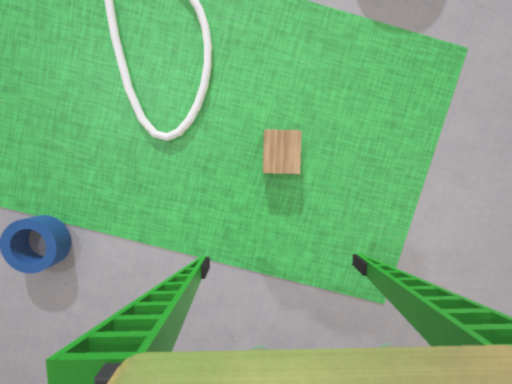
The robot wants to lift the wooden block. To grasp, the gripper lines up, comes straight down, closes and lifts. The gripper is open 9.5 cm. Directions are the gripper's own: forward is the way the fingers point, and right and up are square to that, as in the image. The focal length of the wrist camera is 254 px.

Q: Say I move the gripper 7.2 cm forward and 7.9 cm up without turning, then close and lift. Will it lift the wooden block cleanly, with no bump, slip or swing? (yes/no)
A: yes

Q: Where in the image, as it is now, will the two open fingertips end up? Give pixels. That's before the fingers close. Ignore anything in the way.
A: [220, 149] and [323, 148]

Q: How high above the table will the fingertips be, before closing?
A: 0.4 cm
